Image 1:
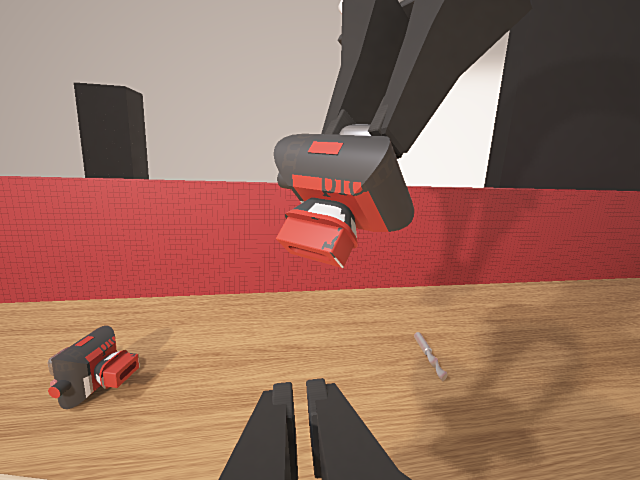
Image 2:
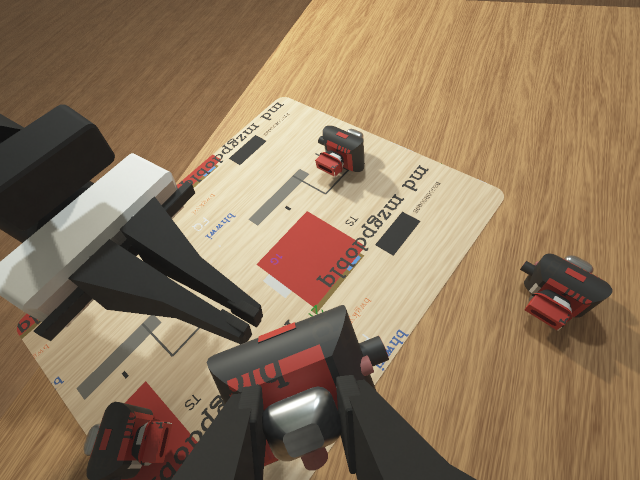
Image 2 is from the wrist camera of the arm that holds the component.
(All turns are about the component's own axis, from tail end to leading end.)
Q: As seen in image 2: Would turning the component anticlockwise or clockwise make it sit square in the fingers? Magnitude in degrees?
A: 16° clockwise
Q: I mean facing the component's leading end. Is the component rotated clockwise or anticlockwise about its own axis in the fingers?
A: clockwise
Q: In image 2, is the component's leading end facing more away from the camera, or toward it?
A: away
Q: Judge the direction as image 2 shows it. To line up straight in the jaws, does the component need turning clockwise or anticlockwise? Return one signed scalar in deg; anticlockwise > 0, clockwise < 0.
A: -16
